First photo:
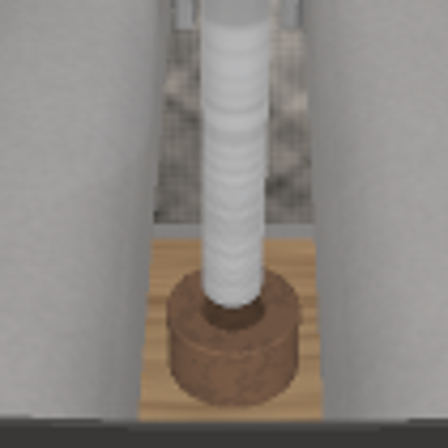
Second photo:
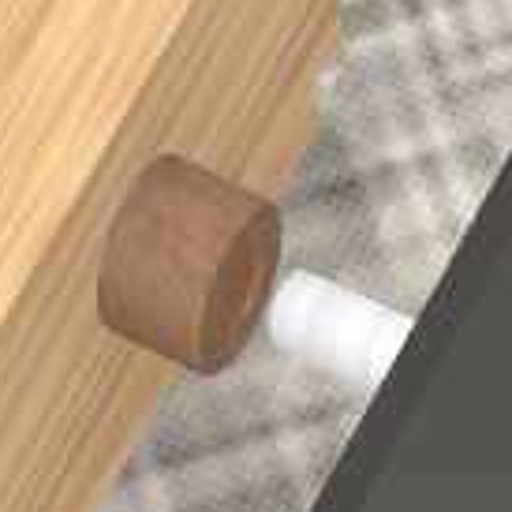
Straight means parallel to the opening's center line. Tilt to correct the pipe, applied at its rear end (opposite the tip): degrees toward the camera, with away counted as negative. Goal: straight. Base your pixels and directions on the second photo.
-6°

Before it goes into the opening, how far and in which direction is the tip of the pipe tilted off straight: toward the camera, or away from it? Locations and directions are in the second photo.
6° away from the camera

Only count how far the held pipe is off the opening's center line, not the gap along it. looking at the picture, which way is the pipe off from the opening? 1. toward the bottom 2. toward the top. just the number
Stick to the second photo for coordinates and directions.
2

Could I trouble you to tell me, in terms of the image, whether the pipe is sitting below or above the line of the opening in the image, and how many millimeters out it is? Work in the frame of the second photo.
Above, 0.6 mm
